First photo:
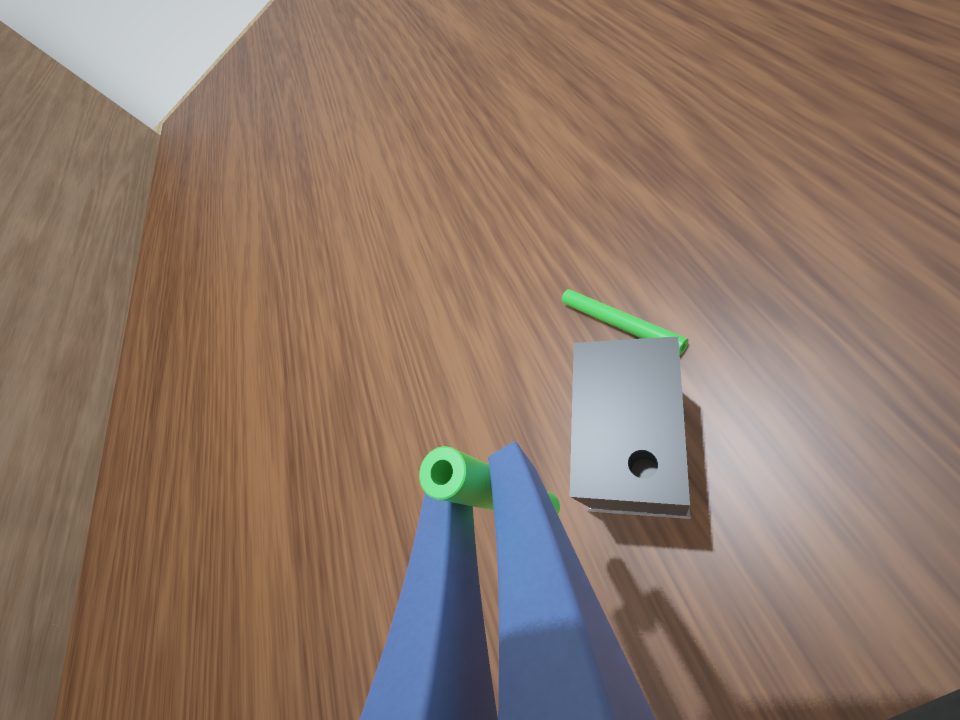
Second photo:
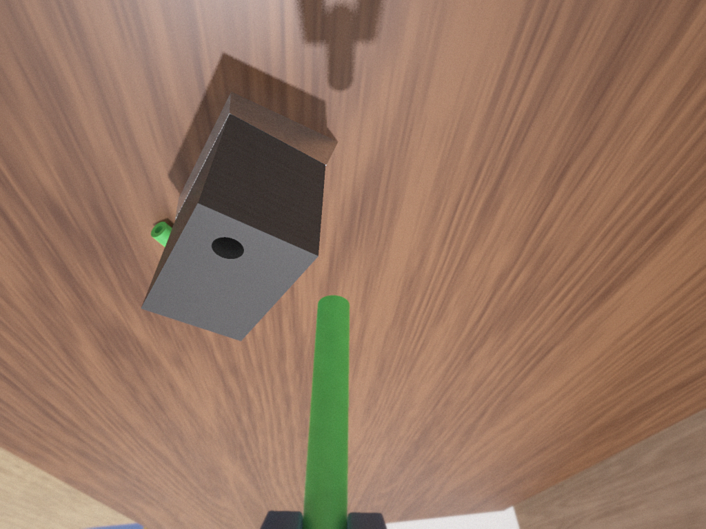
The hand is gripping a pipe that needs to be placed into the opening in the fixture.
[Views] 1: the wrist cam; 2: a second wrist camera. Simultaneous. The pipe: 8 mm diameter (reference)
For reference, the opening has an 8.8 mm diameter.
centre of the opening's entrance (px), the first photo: (642, 463)
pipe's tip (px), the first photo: (546, 506)
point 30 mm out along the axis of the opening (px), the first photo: (635, 443)
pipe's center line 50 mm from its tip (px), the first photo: (480, 484)
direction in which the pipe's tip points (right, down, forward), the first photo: [0.37, 0.36, 0.85]
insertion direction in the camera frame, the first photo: [0.37, 0.38, 0.85]
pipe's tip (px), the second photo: (333, 305)
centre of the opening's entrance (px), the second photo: (227, 248)
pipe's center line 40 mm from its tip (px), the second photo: (326, 475)
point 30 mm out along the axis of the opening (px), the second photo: (203, 342)
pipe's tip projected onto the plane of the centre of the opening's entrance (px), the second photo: (336, 250)
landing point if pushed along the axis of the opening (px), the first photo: (560, 511)
